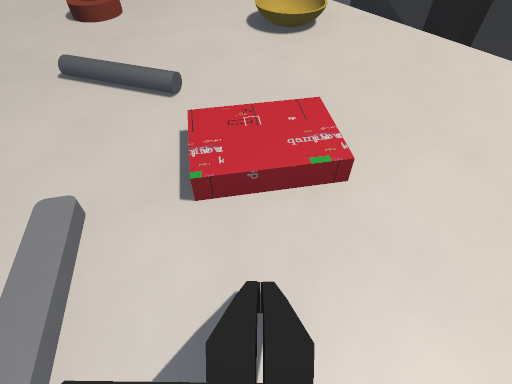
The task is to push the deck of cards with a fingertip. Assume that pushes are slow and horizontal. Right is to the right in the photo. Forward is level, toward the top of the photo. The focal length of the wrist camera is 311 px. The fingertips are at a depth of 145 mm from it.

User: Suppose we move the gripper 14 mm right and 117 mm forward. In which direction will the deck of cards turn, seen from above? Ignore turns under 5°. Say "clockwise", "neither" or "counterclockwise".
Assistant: counterclockwise

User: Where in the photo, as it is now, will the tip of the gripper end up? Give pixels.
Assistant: (278, 133)

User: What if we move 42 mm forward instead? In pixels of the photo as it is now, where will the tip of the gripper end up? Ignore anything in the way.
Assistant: (258, 218)

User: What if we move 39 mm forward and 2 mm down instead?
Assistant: (259, 225)

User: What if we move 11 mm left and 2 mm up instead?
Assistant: (236, 288)

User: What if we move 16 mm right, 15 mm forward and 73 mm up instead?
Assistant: (308, 148)

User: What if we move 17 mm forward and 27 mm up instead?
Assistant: (259, 226)
